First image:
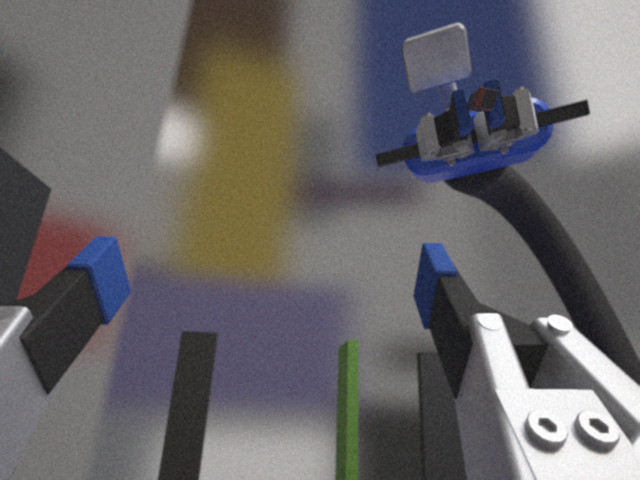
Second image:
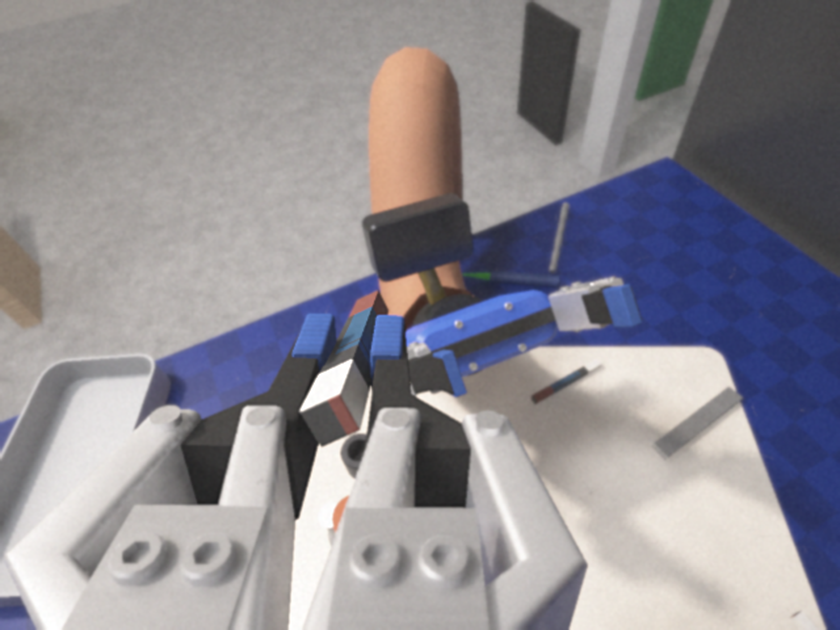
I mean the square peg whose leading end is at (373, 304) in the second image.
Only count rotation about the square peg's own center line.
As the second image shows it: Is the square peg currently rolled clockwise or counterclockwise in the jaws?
Counterclockwise
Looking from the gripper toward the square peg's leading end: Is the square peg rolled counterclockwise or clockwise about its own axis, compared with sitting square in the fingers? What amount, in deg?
27 degrees counterclockwise
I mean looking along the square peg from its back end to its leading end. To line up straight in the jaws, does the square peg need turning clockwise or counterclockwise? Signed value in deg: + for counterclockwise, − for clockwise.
-27
